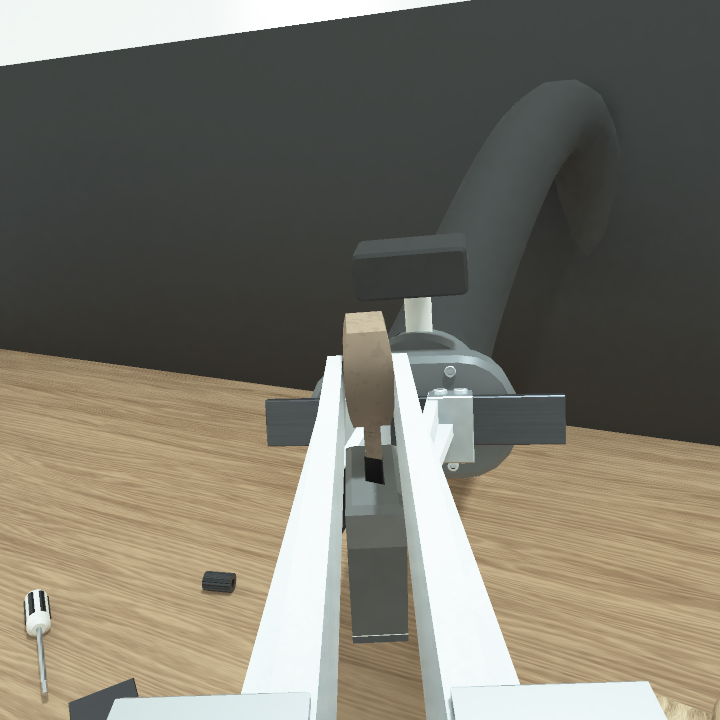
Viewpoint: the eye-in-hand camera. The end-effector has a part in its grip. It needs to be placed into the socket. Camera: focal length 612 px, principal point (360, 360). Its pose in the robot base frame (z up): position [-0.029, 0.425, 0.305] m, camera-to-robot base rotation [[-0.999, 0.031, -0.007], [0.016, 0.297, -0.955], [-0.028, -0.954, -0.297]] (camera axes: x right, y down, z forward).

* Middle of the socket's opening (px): (373, 468)
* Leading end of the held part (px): (372, 445)
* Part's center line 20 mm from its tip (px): (367, 371)
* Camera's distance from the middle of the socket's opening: 14.6 cm
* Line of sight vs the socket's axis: 57.3°
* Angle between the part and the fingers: 88.4°
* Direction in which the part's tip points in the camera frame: [0.06, 0.91, 0.41]
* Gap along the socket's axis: 2.6 mm
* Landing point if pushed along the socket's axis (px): (372, 455)
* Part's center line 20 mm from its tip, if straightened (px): (369, 370)
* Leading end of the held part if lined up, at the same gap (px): (373, 458)
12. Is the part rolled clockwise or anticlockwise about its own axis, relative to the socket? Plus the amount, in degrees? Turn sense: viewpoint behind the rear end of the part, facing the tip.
1.1° anticlockwise
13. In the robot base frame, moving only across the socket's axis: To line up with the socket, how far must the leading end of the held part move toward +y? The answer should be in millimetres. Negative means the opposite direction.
5.8
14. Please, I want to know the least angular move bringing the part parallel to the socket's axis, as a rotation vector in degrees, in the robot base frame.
[2, -1, 0]
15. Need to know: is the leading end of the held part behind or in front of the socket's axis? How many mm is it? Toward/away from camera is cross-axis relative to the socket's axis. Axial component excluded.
5.8 mm behind
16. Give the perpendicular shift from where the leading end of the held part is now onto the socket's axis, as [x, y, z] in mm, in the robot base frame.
[0.0, 5.8, -0.5]
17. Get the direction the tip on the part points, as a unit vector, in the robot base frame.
[-0.04, -0.12, -0.99]
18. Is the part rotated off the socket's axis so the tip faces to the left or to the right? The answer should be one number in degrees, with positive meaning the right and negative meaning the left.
1.2
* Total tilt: 2.0°
